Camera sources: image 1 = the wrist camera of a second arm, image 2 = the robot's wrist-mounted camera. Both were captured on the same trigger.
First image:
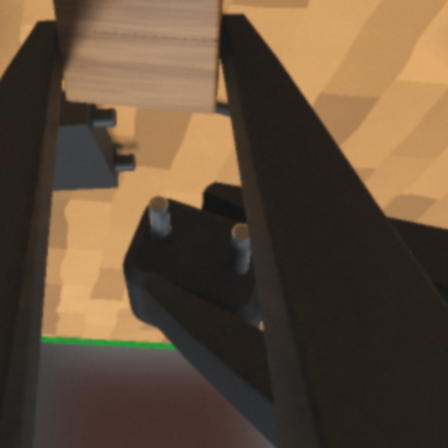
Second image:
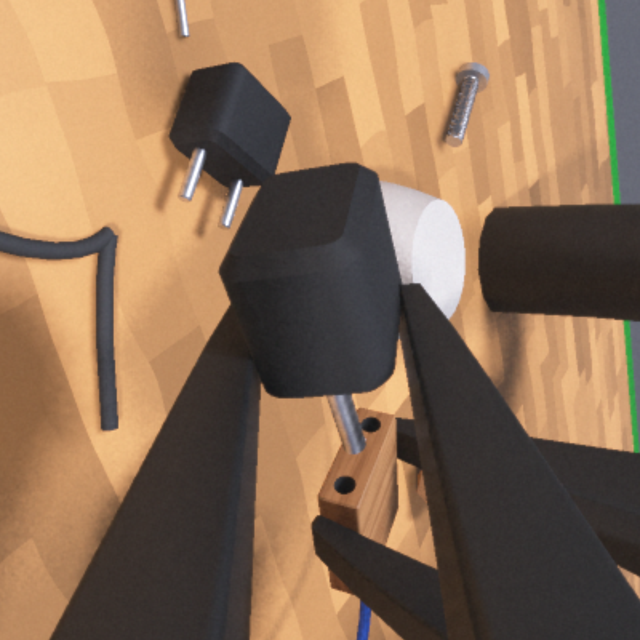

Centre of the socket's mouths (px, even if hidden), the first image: (143, 90)
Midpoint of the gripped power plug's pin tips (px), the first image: (199, 217)
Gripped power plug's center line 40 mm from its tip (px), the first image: (199, 288)
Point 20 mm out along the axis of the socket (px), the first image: (145, 156)
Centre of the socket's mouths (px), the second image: (358, 453)
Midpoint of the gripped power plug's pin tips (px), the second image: (360, 410)
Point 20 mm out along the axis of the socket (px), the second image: (353, 395)
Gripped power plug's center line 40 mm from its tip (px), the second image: (310, 241)
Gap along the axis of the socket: 30 mm
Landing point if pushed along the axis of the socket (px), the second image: (368, 502)
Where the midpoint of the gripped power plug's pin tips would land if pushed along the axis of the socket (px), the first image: (202, 121)
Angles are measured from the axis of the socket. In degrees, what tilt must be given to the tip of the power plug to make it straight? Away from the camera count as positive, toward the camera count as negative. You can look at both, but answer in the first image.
+9°
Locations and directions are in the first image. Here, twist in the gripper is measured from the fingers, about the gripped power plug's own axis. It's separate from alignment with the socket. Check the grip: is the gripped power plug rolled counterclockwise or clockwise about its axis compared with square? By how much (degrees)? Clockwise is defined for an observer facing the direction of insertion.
Clockwise, 10°
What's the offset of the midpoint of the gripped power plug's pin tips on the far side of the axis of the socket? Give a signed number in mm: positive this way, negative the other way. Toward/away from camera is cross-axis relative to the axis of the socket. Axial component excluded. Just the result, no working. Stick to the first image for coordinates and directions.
-8
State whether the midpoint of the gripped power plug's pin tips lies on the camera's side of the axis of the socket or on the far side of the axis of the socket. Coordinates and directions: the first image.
Camera's side
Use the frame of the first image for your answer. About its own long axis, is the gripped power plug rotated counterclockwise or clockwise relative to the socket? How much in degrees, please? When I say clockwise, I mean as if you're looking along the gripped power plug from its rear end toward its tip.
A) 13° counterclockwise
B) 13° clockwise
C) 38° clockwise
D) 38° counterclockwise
A
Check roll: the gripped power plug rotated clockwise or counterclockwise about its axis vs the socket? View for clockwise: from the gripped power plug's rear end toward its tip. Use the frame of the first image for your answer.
Counterclockwise
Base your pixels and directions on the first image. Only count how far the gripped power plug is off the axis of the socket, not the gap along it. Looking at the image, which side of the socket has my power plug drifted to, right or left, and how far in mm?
Right, 11 mm
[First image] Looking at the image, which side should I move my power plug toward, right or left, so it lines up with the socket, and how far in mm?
Left, 11 mm
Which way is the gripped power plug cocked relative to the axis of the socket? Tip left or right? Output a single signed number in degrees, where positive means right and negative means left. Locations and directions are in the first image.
-1
